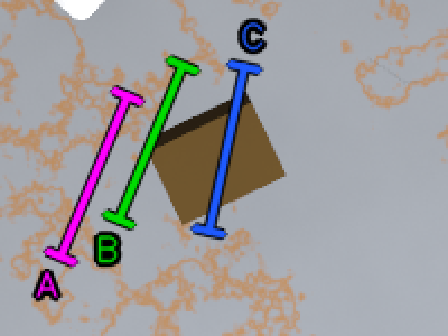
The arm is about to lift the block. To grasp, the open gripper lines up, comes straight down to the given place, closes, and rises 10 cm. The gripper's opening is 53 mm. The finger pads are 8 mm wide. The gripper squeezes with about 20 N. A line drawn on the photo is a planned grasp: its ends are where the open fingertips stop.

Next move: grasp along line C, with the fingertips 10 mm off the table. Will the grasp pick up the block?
Yes.
